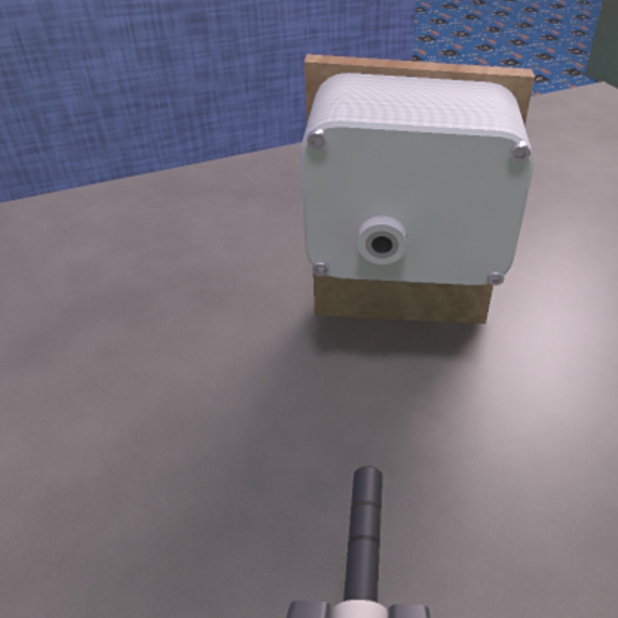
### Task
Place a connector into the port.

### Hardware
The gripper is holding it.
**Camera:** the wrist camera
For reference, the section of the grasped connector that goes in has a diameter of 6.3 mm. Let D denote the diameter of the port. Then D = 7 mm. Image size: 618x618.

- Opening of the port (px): (382,244)
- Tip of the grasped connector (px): (368,471)
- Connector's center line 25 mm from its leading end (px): (361,585)
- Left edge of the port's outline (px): (371,244)
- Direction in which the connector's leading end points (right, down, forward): [0.01, -0.66, 0.75]
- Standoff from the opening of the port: 86.5 mm
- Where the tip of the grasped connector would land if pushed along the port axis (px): (382,241)
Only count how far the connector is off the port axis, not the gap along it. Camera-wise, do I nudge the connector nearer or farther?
farther
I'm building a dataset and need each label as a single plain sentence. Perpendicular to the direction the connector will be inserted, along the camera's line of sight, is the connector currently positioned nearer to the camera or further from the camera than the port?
It is positioned nearer to the camera.
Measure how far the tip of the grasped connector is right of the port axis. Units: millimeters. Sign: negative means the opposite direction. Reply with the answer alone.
0.0
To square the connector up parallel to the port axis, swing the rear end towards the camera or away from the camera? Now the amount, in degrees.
Towards, 1 deg
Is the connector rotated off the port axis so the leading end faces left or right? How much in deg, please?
0 deg
